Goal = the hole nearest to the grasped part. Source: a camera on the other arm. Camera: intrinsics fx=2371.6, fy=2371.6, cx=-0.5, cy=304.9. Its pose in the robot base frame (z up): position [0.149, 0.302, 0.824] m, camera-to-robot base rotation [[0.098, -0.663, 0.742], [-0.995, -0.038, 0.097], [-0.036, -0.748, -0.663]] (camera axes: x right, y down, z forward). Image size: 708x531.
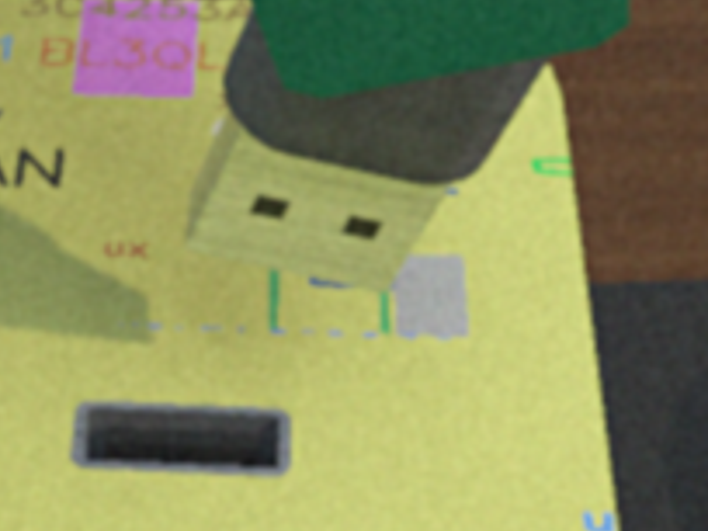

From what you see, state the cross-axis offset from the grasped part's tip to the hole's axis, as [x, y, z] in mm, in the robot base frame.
[0.2, 5.8, 0.0]
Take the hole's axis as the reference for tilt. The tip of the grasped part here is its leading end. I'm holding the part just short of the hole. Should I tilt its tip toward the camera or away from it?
Toward the camera.
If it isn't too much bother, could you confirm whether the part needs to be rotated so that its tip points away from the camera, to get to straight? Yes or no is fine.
No
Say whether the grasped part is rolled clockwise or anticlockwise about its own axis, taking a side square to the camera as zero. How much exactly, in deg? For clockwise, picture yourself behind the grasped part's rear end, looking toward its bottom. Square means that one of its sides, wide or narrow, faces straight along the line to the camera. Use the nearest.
19.2° anticlockwise
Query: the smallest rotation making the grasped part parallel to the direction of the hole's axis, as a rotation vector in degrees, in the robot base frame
[-15, 13, 0]
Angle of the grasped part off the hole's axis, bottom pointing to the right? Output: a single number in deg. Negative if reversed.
-14.9
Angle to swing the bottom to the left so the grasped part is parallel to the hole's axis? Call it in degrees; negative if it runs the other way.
-14.9
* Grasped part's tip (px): (287,243)
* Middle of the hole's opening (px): (181,438)
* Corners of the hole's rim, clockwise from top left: (85,407), (280,415), (279,470), (80,461)
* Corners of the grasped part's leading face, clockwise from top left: (189,190), (387,234), (385,296), (183,252)
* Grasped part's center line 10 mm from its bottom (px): (342,138)
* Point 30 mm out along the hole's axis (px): (189,43)
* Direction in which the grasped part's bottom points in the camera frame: [-0.20, 0.54, 0.82]
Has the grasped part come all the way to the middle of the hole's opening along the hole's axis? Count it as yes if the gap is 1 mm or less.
No
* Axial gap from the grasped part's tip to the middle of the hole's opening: 16.3 mm
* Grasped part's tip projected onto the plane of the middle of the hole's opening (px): (275,444)
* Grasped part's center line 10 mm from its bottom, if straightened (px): (295,103)
